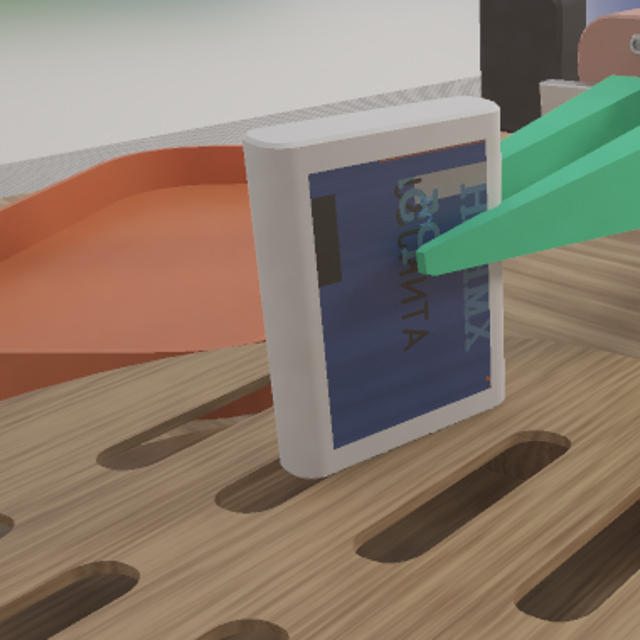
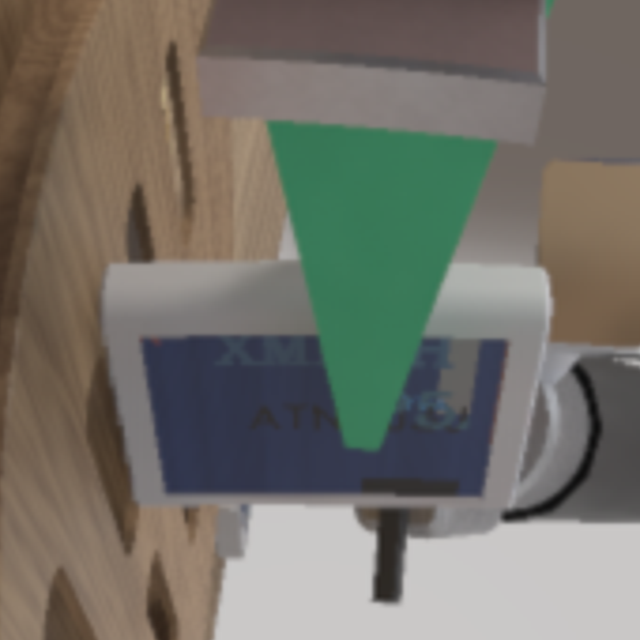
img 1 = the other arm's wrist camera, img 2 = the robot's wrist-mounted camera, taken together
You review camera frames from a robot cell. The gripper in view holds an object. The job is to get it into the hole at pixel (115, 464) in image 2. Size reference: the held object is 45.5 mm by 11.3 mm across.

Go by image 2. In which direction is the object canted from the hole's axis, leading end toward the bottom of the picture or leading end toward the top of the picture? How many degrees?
5 degrees down
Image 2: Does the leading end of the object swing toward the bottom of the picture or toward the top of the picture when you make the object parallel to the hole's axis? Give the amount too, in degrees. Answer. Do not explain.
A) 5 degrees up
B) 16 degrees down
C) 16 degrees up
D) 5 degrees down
A
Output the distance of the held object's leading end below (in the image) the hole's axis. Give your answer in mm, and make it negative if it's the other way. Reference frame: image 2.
-10.6
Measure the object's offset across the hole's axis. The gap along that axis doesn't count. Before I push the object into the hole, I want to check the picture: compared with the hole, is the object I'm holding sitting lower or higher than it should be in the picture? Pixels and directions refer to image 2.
higher
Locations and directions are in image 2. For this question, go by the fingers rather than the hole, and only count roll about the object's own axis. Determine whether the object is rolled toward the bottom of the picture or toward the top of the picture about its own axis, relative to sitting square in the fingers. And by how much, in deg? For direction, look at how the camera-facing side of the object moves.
11 degrees up
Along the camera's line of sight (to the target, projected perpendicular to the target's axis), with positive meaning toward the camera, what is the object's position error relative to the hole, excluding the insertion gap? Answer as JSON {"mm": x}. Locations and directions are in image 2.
{"mm": 5.3}
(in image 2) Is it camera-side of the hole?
Yes.
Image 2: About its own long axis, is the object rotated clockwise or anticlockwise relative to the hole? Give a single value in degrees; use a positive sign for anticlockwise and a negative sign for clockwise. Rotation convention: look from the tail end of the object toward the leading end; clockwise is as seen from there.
-11
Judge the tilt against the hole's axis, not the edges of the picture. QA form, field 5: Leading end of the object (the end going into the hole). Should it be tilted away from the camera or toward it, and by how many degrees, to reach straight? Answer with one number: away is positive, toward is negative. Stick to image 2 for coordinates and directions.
2°
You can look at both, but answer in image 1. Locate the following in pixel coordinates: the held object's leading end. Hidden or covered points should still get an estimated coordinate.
[399, 430]
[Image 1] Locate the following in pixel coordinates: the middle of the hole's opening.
[334, 449]
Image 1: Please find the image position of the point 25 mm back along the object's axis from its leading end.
[391, 305]
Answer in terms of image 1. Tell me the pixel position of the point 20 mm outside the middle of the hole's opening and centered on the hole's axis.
[317, 347]
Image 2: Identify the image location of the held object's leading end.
[121, 393]
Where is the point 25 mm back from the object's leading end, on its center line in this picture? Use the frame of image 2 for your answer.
[296, 391]
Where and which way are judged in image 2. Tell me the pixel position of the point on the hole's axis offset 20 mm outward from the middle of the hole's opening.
[249, 474]
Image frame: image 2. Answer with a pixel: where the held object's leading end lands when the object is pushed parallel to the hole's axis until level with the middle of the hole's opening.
[113, 392]
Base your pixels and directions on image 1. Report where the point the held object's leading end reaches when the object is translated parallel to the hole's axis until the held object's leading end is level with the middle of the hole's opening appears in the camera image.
[400, 435]
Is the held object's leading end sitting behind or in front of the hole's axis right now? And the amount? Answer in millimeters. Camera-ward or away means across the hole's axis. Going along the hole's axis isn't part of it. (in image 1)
1.5 mm behind
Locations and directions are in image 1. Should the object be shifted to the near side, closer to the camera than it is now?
Yes
